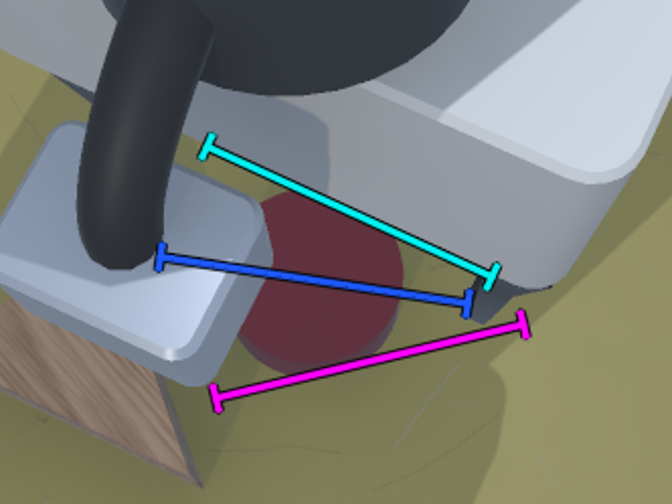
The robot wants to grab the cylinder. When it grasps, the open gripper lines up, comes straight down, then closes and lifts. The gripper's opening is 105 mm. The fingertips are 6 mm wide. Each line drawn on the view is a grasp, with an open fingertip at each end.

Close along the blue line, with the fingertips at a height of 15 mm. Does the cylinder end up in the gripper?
Yes.
